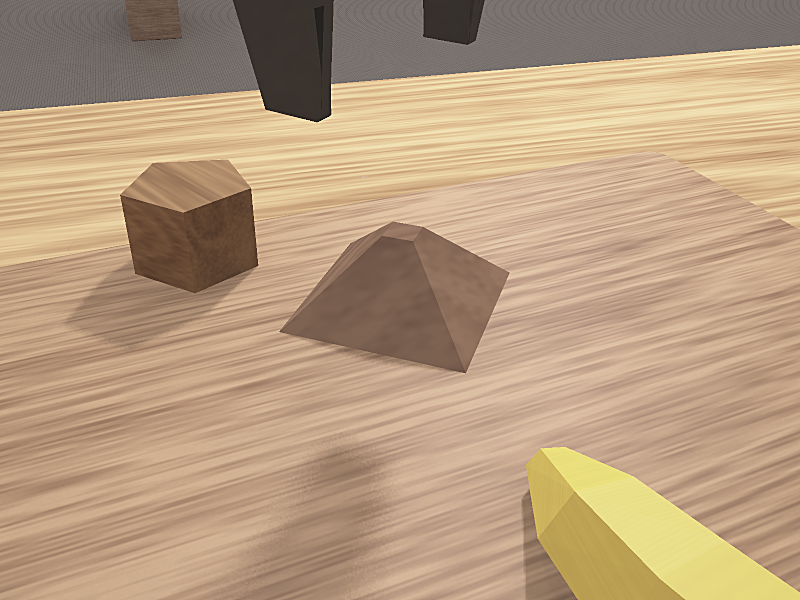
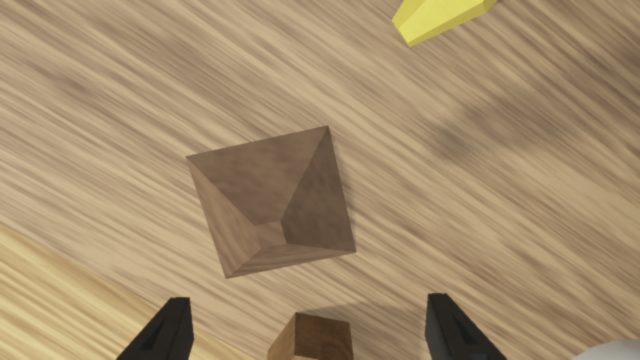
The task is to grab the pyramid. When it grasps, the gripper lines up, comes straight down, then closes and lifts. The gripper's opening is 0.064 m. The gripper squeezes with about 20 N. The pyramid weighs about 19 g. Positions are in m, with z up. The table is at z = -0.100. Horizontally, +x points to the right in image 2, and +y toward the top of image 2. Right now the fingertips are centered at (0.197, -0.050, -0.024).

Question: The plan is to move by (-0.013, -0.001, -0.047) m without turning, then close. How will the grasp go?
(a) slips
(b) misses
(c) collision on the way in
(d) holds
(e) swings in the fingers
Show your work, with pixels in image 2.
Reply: Open fingertips: (179, 240) and (362, 238)
Their height above the table: 0.029 m
Way in: clear.
Between the pads: nothing. They close 0.005 m short of it.
Answer: b
